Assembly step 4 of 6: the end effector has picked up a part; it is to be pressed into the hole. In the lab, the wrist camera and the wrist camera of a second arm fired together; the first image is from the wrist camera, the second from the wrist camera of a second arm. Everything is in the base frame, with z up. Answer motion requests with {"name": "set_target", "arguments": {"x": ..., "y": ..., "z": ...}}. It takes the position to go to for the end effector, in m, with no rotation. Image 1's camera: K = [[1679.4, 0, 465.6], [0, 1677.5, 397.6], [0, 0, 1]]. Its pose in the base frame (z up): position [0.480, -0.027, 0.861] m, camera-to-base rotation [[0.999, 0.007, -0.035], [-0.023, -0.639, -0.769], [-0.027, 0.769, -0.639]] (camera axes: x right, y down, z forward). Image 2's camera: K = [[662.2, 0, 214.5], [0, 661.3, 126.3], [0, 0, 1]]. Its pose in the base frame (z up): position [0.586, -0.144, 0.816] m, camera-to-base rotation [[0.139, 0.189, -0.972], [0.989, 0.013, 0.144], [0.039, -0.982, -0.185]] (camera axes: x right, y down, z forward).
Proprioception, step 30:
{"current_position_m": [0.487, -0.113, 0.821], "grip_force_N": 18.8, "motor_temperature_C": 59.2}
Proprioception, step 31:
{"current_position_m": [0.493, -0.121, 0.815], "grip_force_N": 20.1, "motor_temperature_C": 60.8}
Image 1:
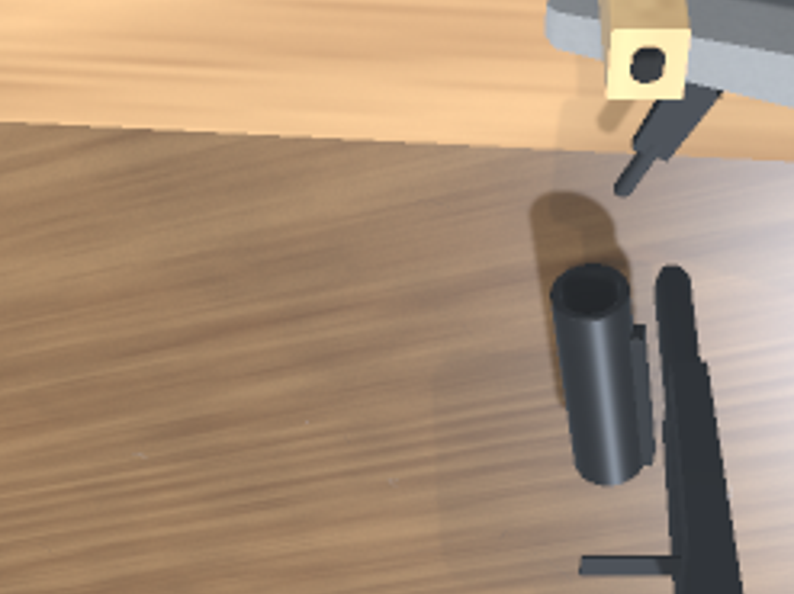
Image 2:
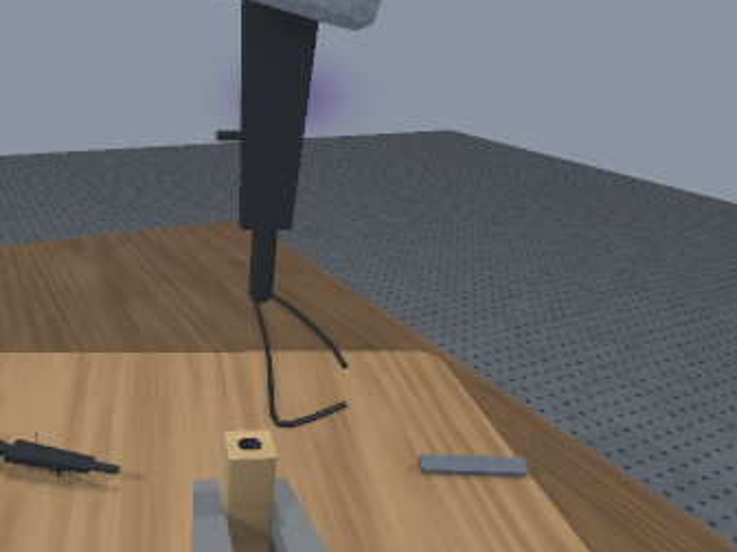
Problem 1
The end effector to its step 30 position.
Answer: {"name": "set_target", "arguments": {"x": 0.487, "y": -0.113, "z": 0.821}}
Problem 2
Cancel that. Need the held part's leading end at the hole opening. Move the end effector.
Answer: {"name": "set_target", "arguments": {"x": 0.492, "y": -0.121, "z": 0.789}}
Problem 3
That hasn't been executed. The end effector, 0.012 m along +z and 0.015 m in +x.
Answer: {"name": "set_target", "arguments": {"x": 0.508, "y": -0.121, "z": 0.827}}
